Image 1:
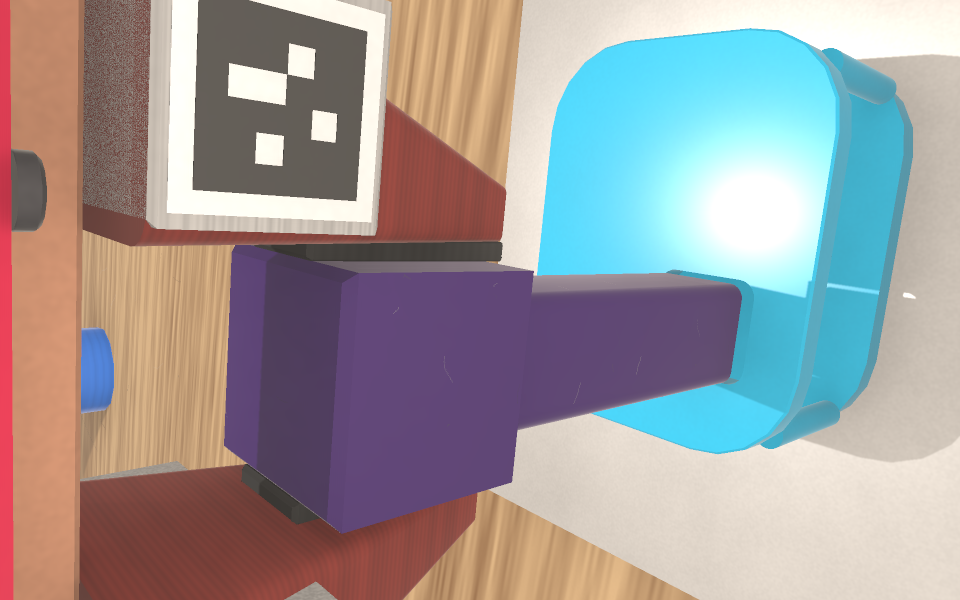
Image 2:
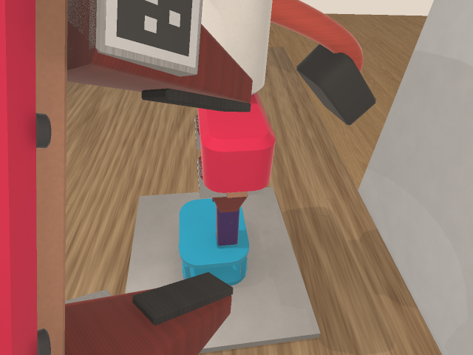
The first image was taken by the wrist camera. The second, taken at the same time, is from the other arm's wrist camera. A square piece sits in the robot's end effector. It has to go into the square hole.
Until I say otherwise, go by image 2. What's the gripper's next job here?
It's lined up and straight, so guide it straight in.
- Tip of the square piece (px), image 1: (690, 326)
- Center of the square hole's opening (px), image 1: (699, 325)
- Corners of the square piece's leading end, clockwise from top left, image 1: (654, 271), (743, 285), (729, 386), (643, 362)
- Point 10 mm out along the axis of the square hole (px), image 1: (668, 329)
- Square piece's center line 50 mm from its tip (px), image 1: (478, 351)
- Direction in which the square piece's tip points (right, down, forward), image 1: [0.73, -0.04, 0.69]
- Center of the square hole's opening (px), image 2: (226, 239)
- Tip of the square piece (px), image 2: (226, 236)
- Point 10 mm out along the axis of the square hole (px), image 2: (226, 231)
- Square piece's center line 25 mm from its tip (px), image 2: (227, 216)
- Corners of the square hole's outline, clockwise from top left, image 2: (215, 231), (235, 229), (238, 247), (216, 249)
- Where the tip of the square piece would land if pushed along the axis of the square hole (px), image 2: (226, 239)
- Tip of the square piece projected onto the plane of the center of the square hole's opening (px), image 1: (699, 325)
